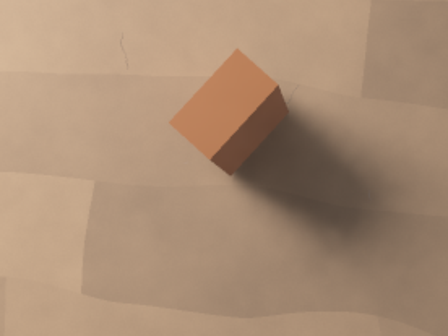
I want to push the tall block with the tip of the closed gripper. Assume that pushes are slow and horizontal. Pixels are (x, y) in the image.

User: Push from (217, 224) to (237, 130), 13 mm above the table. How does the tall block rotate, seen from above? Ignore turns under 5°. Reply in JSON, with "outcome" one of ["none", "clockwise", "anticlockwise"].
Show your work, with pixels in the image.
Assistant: In the image, it goes mostly up.
The center of mass is at (233, 116). Projected to the push's height, it's at (239, 124).
The push's line passes through the center of mass.
Pushing up, through the center of mass, slides it with almost no turn.
Answer: {"outcome": "none"}
